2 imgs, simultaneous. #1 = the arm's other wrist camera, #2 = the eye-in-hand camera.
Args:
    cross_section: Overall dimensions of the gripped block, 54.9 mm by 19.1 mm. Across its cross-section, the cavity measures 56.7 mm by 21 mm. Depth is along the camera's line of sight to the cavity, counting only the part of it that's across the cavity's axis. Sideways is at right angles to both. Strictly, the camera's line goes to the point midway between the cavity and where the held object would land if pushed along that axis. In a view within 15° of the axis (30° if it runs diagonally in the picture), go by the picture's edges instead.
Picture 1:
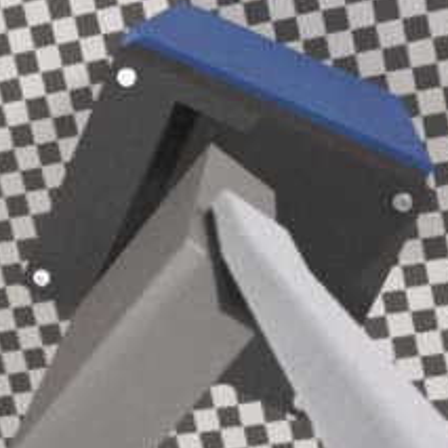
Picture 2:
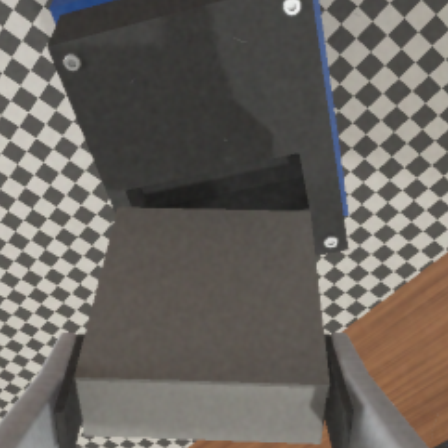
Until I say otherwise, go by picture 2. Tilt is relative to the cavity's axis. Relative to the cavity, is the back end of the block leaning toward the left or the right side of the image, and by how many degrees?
Toward the left side, 1.5 degrees
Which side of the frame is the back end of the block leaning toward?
Left
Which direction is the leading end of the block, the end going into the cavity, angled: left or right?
right
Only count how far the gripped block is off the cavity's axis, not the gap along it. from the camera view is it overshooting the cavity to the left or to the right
to the left
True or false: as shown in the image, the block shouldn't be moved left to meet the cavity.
True
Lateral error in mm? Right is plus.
-1.2 mm
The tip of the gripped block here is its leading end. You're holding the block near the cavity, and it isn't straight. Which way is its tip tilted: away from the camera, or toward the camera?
away
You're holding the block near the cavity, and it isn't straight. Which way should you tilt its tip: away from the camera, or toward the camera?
toward
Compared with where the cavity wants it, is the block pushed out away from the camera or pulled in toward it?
Pulled in
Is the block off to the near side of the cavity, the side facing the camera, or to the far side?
near
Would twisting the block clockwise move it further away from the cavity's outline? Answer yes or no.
Yes
